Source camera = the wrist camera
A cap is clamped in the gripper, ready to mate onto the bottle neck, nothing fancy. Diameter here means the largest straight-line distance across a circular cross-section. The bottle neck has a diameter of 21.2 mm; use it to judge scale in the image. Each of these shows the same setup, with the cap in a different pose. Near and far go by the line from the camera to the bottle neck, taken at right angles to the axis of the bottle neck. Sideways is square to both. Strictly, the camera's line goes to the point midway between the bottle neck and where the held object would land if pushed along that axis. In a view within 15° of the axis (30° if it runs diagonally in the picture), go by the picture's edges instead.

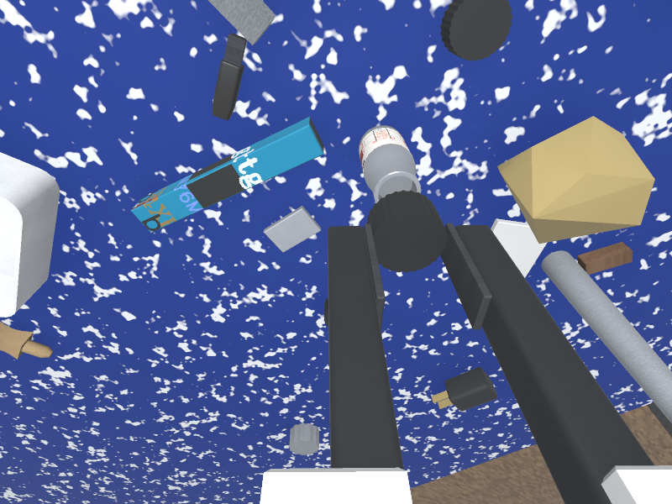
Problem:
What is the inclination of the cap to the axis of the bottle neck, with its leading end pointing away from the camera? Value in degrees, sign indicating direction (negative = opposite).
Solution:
0
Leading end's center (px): (401, 221)
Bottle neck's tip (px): (397, 193)

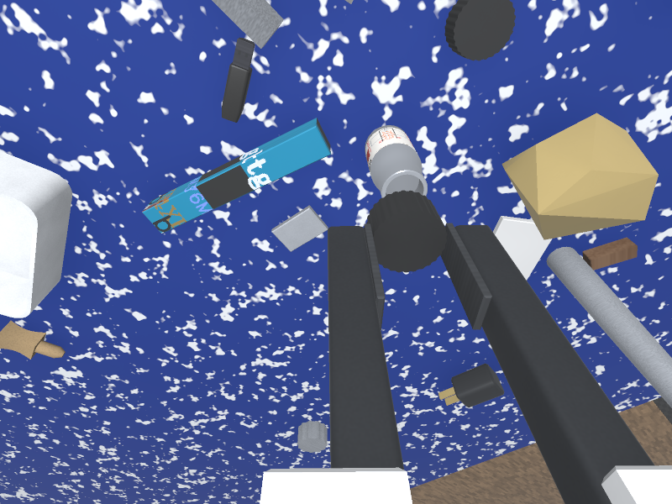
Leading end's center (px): (401, 221)
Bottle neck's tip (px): (404, 191)

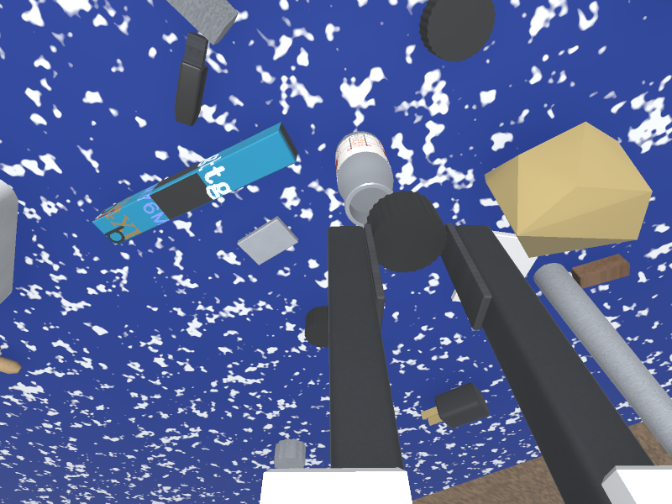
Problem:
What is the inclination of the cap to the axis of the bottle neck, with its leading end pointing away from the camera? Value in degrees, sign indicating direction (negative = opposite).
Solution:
0
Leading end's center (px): (400, 221)
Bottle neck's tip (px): (370, 206)

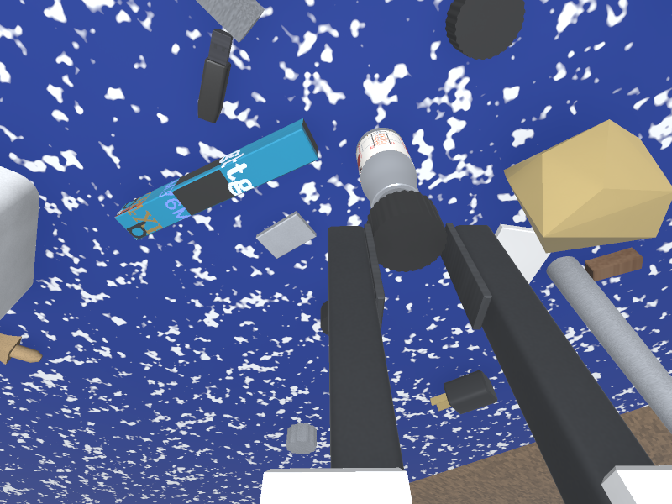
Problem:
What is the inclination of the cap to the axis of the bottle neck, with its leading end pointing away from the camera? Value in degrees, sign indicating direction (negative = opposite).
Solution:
0
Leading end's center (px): (401, 220)
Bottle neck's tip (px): (396, 206)

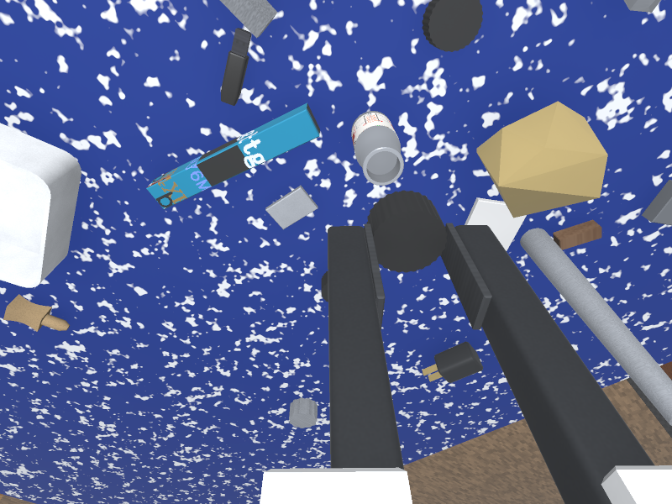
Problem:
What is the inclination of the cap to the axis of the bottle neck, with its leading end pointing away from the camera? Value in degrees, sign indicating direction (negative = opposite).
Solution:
0
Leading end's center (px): (401, 221)
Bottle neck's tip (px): (383, 167)
